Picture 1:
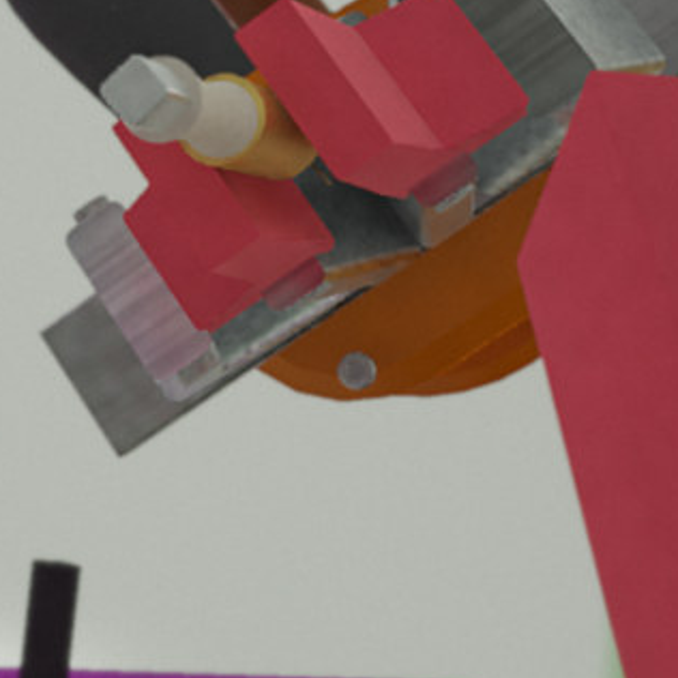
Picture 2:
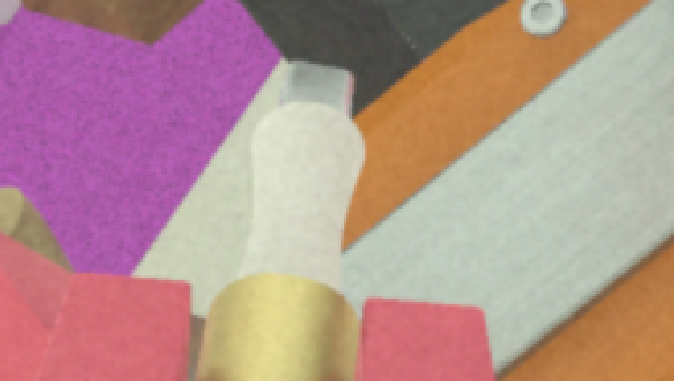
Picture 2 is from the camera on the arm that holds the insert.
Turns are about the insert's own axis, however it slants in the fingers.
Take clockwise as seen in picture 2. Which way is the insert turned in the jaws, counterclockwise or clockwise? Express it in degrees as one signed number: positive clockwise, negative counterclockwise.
6.4

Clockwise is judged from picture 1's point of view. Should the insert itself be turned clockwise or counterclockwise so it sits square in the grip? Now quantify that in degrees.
clockwise, 6.4°

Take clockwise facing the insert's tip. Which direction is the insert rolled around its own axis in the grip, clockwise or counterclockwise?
counterclockwise

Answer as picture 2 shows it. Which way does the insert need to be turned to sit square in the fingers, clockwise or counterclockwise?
counterclockwise

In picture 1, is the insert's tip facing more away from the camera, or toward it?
toward
